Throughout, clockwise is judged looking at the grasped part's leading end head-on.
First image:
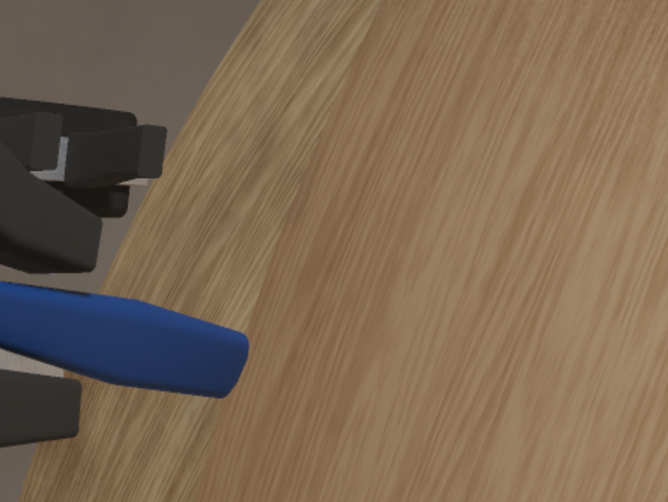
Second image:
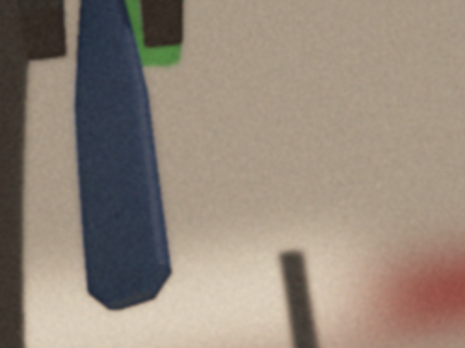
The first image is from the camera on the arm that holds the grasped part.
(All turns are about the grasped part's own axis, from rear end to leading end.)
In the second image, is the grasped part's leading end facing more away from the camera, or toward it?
Toward

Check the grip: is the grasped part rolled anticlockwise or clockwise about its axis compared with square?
Anticlockwise
